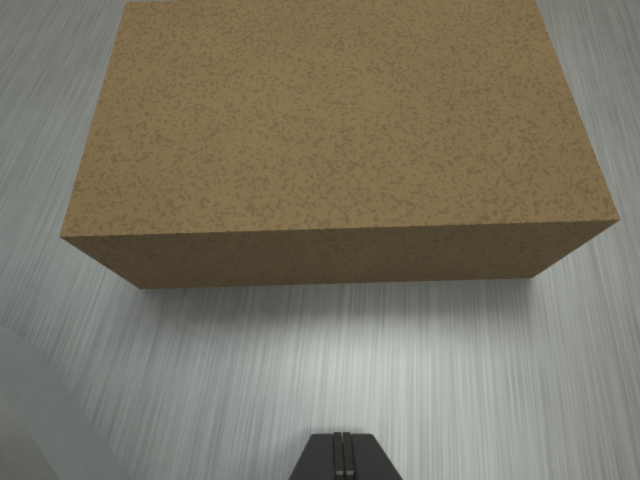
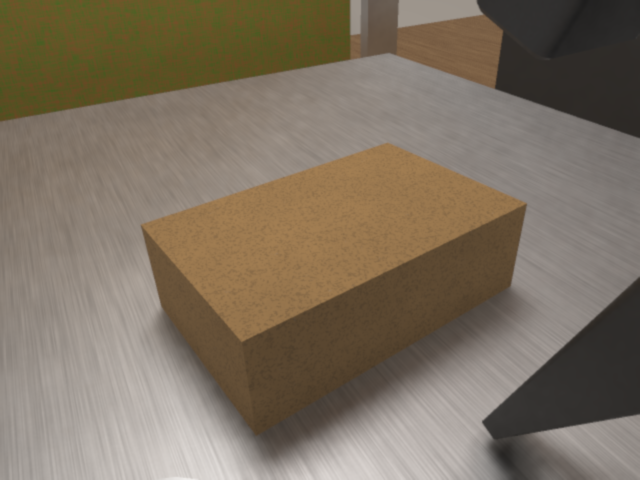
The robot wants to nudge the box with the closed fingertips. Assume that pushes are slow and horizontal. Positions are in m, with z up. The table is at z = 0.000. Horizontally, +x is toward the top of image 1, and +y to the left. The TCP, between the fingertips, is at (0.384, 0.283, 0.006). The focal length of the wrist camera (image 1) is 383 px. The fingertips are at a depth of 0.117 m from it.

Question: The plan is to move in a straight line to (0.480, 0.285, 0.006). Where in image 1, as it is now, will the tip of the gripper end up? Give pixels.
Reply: (332, 177)

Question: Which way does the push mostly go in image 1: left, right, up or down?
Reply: up

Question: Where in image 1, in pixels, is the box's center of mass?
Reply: (331, 141)

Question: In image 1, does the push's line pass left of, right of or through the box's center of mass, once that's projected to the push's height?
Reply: Through it

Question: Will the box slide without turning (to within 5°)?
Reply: Yes.

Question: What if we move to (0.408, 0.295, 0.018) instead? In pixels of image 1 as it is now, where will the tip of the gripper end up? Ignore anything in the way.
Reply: (301, 357)

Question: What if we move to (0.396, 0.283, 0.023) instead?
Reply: (342, 397)

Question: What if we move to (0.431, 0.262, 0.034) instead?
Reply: (415, 265)
